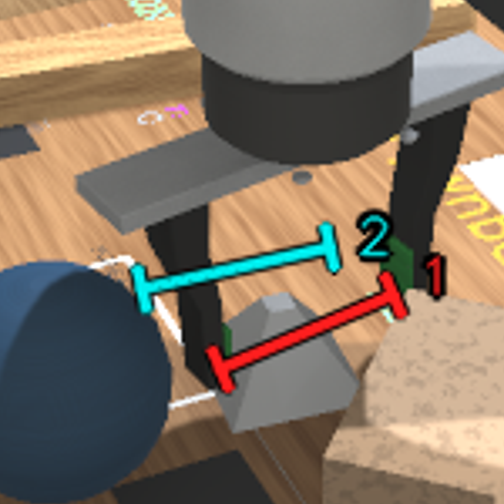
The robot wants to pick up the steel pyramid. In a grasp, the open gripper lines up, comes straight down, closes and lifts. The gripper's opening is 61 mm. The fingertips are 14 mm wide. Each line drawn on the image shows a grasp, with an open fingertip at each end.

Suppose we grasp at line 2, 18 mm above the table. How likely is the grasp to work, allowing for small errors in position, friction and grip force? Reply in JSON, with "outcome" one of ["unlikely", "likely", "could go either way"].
{"outcome": "unlikely"}
